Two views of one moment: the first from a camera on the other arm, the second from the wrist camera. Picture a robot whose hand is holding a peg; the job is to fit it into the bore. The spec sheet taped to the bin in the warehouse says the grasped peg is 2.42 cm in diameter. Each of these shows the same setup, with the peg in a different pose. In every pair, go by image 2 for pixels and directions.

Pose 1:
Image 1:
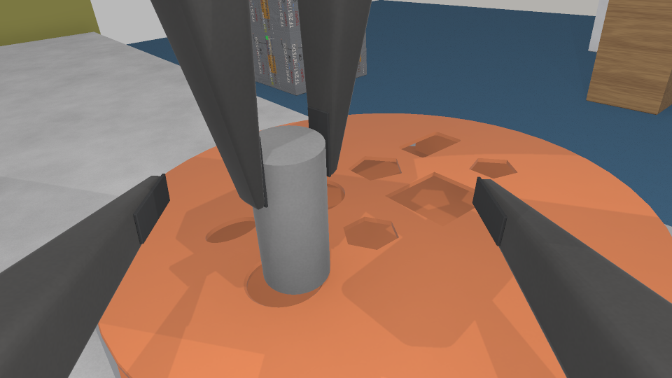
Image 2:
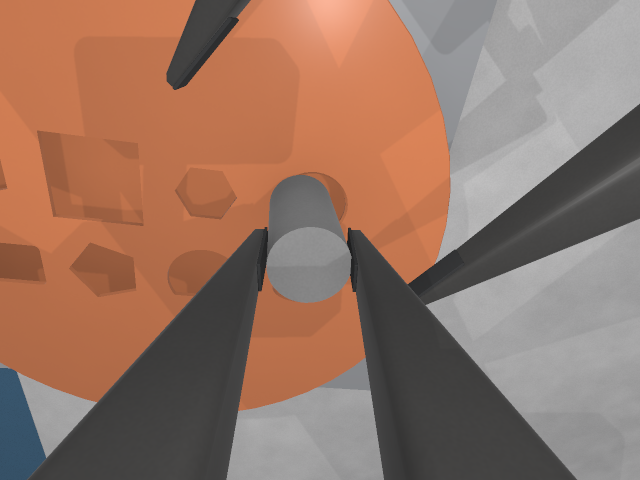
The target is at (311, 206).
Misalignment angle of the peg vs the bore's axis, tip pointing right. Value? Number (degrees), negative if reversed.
-3
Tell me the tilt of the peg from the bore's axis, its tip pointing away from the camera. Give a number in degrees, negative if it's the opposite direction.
5
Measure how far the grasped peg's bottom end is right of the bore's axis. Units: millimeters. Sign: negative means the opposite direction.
-4.5
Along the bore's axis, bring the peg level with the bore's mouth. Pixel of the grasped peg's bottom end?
(300, 202)

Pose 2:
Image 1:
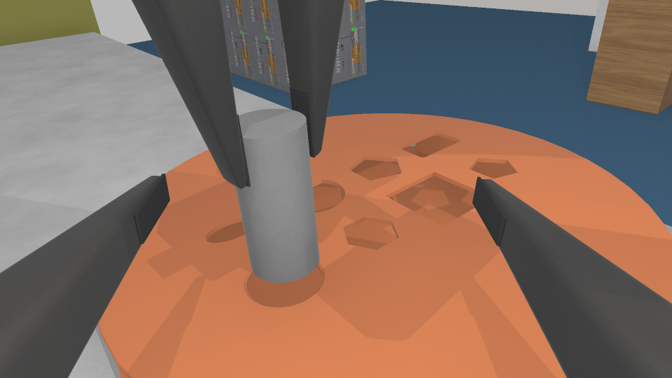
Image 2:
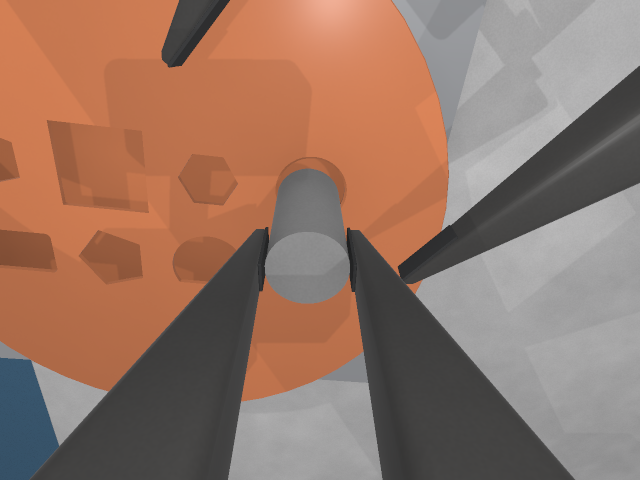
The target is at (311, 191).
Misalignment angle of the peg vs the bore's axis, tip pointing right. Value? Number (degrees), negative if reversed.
0
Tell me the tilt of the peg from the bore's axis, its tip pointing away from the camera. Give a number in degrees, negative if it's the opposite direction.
0
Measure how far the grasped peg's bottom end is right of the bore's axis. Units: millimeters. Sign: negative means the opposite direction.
-1.3
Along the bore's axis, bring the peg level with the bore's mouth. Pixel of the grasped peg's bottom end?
(308, 190)

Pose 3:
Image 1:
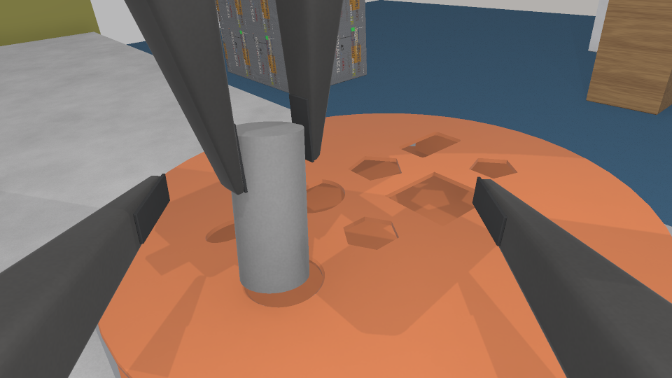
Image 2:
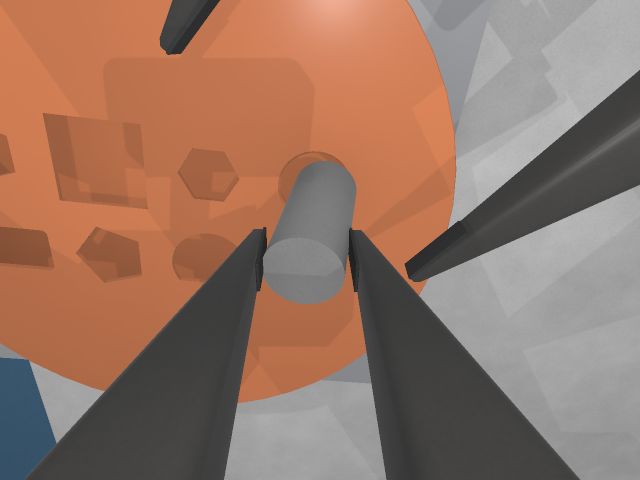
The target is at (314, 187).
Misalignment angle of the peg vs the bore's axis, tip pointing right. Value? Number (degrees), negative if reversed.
9
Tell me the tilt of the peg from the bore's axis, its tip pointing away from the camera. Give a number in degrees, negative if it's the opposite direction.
-5
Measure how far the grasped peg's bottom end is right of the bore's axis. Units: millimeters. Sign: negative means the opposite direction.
4.2
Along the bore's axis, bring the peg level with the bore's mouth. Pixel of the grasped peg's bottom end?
(325, 185)

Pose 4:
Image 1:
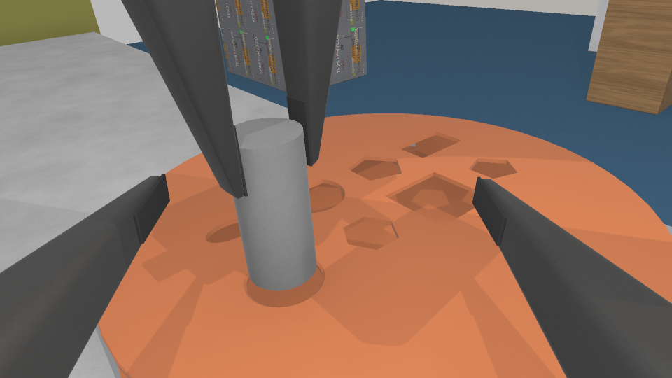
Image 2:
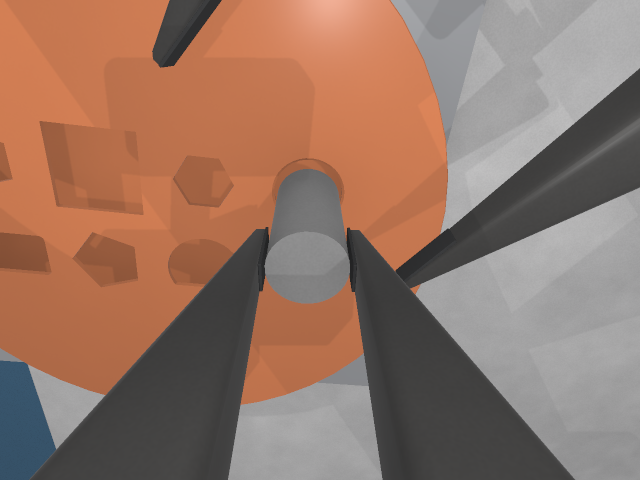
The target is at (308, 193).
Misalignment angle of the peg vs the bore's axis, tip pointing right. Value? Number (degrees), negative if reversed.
0
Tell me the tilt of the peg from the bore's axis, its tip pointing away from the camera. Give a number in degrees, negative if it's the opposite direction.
0
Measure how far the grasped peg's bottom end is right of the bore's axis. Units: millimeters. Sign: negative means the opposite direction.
0.0
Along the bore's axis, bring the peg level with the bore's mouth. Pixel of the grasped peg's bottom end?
(308, 193)

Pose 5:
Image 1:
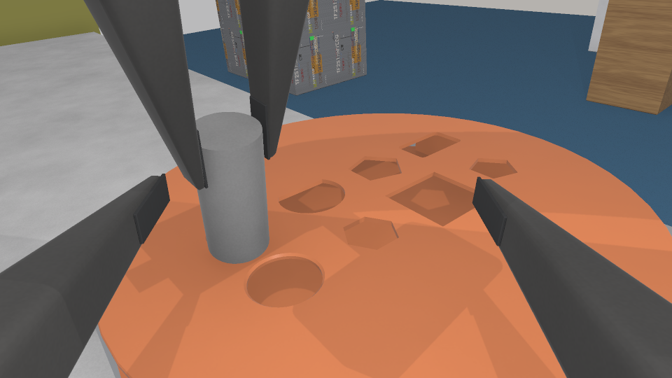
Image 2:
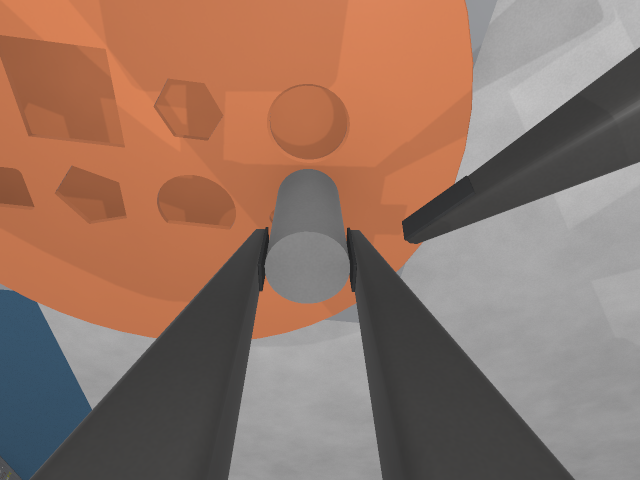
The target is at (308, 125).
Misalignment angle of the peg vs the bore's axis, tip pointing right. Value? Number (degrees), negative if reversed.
-1
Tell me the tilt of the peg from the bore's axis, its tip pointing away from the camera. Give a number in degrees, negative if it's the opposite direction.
11
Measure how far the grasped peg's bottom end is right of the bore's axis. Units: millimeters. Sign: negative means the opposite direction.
2.1
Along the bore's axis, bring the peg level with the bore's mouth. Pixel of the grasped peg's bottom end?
(308, 194)
